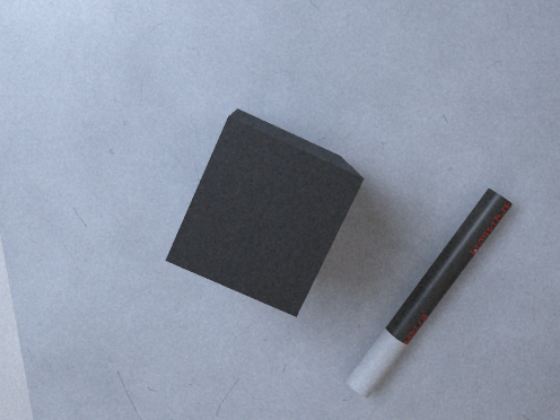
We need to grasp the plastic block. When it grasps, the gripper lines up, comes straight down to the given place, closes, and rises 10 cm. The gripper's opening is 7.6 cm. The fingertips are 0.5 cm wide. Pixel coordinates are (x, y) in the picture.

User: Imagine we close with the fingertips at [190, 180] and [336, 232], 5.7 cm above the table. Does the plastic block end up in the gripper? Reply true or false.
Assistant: true
